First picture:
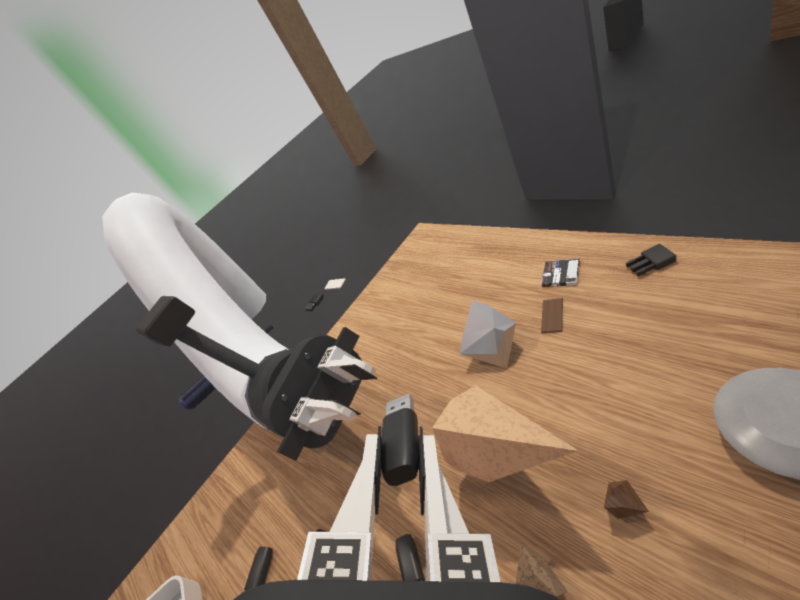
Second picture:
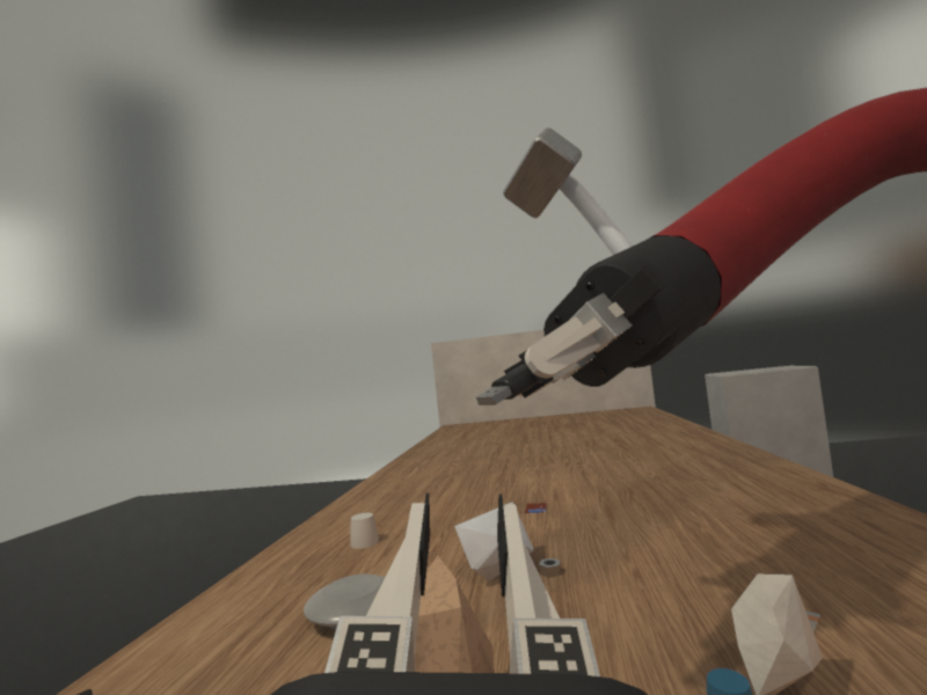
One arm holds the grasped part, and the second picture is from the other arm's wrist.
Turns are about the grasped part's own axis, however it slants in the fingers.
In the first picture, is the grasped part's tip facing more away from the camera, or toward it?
away

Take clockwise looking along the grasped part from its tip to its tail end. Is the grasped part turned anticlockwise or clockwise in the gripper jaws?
clockwise

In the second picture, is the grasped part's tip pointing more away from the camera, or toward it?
toward
